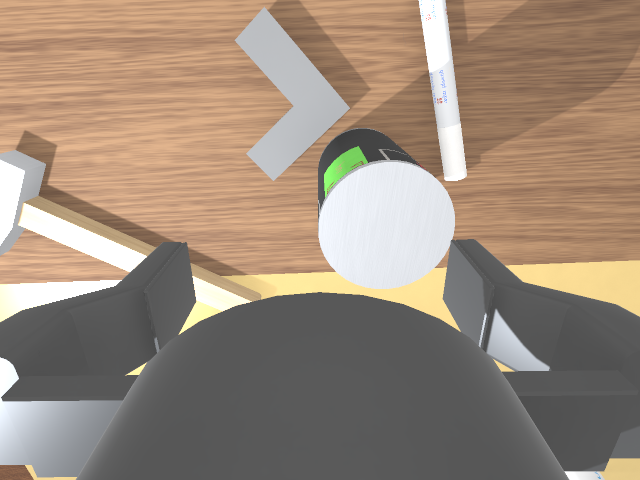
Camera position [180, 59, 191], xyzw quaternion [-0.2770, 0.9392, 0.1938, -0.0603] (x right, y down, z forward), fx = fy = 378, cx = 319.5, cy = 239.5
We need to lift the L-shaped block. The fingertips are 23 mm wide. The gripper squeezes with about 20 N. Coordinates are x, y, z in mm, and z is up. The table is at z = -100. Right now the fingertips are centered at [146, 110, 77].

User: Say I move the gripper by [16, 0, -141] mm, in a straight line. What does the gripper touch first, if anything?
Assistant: The can

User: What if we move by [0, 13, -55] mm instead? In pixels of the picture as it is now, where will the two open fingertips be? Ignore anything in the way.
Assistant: [215, 238] and [394, 236]

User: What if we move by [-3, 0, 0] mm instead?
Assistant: [200, 276] and [452, 274]

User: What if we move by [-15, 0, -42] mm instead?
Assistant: [250, 244] and [441, 242]

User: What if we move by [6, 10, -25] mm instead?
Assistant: [187, 254] and [400, 252]

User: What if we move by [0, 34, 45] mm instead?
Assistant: [85, 447] and [415, 444]

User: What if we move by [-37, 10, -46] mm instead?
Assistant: [281, 278] and [461, 277]

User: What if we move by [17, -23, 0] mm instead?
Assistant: [173, 191] and [452, 188]
